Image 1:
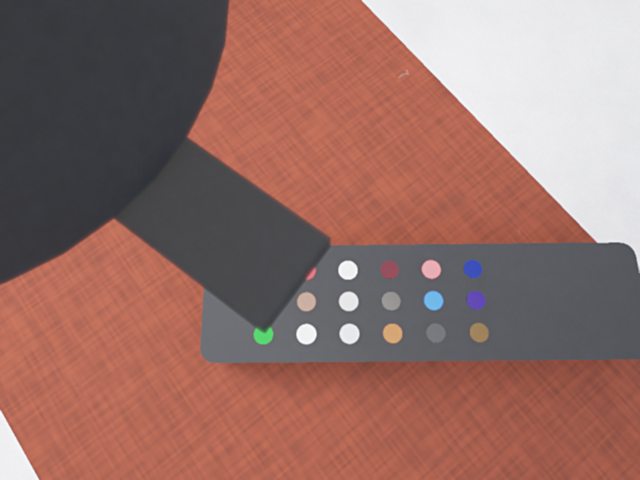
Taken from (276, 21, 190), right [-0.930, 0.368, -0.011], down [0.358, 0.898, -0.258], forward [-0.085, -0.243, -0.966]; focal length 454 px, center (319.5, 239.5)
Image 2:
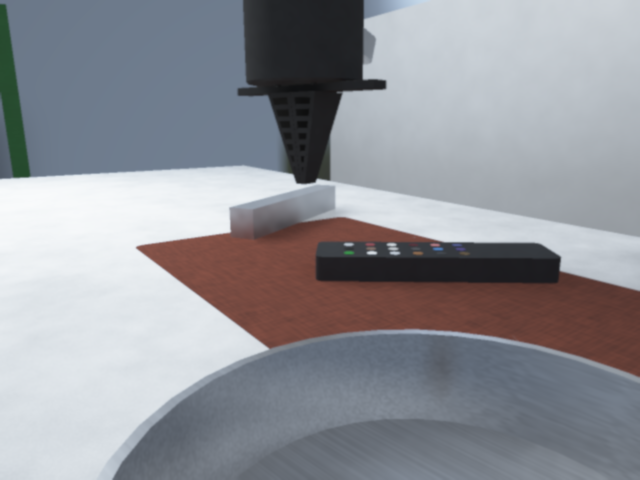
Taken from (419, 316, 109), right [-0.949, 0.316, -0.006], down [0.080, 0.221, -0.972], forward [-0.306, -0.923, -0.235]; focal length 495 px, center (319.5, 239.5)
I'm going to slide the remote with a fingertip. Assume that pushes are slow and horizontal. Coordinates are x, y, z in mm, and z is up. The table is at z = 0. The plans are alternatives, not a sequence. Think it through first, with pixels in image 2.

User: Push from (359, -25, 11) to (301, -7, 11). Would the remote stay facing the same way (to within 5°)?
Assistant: Center of mass: (431, 261)
Path: (248, 260) to (334, 259)
The line of the push goes through the center of mass.
That leaves almost no lever to turn it.
Answer: Yes.

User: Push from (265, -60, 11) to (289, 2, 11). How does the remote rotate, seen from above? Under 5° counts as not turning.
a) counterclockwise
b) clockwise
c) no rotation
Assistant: Center of mass: (431, 261)
Path: (351, 239) to (353, 261)
Looking along the push, its line passes 57 mm right of the center of mass.
Pushing on the right turns it counterclockwise.
Answer: a

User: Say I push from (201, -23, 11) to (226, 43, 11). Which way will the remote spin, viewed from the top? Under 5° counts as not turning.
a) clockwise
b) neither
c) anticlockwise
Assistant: Center of mass: (431, 261)
Path: (442, 243) to (463, 268)
Looking along the push, its line passes 17 mm left of the center of mass.
Pushing on the left turns it clockwise.
Answer: a
